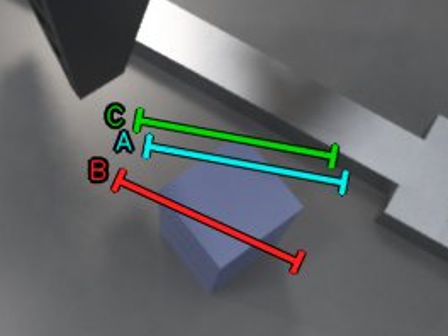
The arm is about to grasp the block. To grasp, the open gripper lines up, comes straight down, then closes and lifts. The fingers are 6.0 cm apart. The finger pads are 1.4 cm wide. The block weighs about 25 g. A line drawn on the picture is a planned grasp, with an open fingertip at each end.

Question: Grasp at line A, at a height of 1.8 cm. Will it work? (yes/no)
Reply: no
